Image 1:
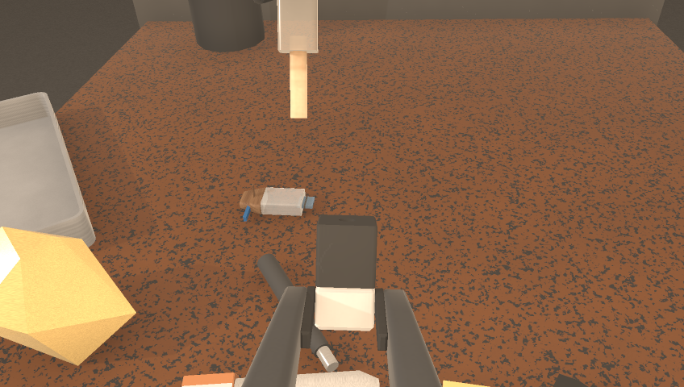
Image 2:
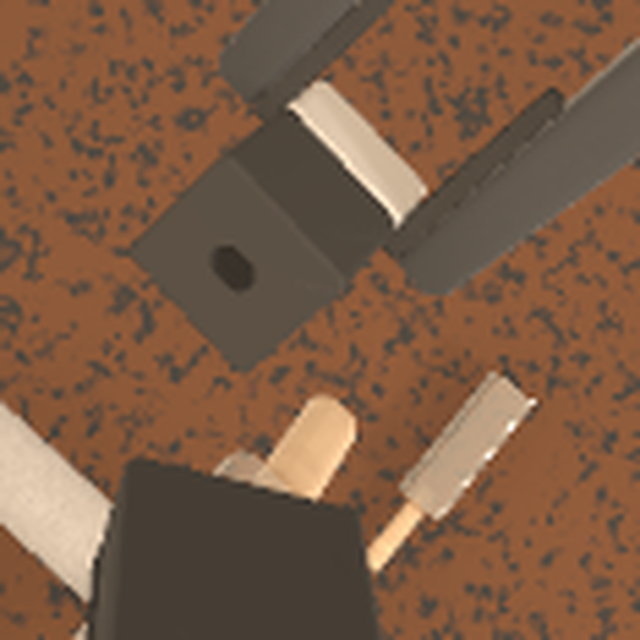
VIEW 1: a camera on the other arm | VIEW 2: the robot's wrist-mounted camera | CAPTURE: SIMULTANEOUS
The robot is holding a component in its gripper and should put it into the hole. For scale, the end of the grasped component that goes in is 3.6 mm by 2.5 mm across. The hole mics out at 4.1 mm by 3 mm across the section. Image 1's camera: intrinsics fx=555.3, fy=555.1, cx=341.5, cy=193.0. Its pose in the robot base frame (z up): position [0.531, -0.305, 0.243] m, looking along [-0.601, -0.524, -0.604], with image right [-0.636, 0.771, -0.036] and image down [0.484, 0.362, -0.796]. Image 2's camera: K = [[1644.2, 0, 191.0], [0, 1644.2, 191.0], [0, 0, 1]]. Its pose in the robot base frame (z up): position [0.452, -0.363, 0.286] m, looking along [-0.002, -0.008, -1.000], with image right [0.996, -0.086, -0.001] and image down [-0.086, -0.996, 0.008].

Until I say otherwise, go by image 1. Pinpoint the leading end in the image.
(299, 118)
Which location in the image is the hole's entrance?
(347, 220)
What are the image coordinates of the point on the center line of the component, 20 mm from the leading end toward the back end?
(298, 19)
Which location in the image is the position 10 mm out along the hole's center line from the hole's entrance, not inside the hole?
(348, 178)
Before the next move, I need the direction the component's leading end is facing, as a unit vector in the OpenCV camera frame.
[0.00, 0.99, 0.15]
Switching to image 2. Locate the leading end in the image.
(331, 419)
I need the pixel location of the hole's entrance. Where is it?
(232, 268)
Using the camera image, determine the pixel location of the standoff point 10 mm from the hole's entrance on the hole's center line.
(183, 315)
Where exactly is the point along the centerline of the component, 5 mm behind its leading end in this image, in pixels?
(306, 457)
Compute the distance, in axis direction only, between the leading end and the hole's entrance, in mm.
23.9 mm
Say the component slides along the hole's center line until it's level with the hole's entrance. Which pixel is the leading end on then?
(430, 283)
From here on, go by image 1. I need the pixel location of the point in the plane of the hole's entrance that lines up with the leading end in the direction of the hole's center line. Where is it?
(297, 229)
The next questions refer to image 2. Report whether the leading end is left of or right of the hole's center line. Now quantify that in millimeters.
Right, 15.6 mm
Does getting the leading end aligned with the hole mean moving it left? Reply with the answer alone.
Yes
